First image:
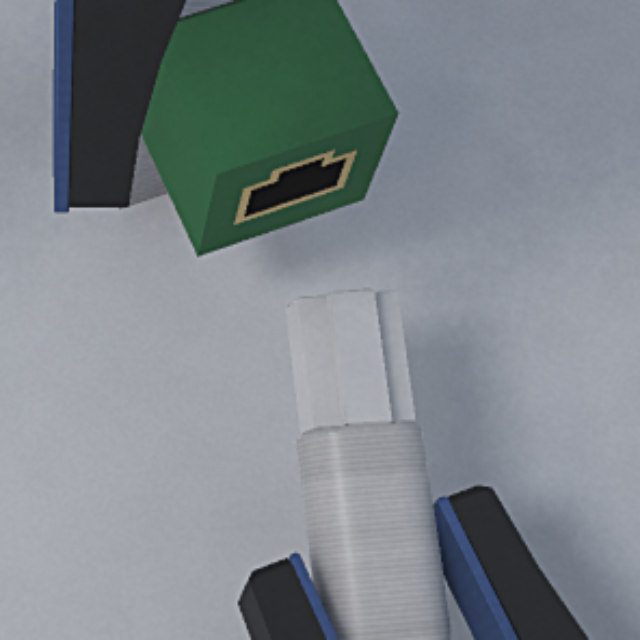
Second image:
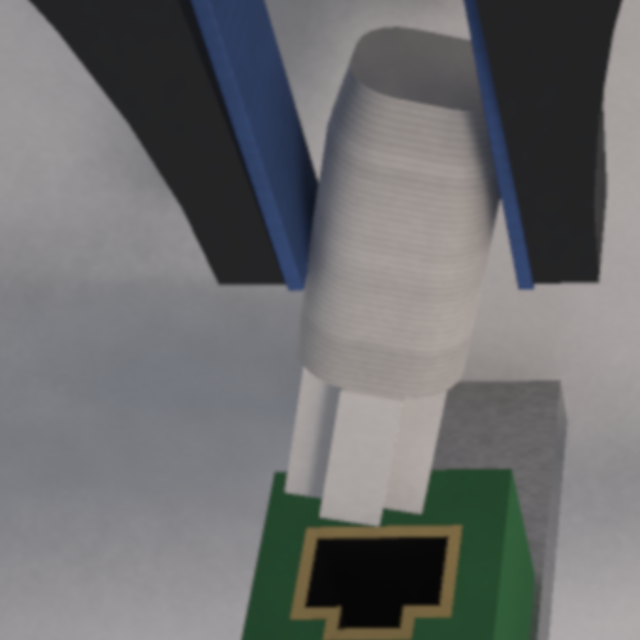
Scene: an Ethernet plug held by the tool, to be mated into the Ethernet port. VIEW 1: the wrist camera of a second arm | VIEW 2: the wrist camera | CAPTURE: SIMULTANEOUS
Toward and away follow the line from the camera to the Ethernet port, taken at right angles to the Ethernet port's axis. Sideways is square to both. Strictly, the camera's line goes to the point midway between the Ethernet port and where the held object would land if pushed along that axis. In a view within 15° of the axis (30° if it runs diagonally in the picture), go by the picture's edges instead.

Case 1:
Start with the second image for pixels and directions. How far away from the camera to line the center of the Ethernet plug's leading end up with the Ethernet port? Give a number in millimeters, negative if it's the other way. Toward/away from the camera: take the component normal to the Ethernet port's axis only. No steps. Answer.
-1

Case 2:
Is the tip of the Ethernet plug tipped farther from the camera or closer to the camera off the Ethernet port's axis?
closer

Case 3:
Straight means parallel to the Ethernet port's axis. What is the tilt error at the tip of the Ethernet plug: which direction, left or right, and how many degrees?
Left, 19°

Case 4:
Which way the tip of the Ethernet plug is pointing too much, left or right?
It points too much to the left.
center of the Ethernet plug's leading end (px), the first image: (340, 298)
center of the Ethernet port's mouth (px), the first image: (294, 187)
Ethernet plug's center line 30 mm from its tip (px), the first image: (375, 565)
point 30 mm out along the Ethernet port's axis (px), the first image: (408, 413)
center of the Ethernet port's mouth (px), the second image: (377, 571)
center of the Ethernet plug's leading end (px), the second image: (359, 478)
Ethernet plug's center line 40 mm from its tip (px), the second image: (426, 103)
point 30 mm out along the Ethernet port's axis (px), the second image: (313, 383)
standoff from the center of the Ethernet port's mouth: 14 mm
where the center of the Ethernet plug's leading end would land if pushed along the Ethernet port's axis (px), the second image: (387, 563)
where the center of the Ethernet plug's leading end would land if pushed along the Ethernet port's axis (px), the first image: (287, 193)
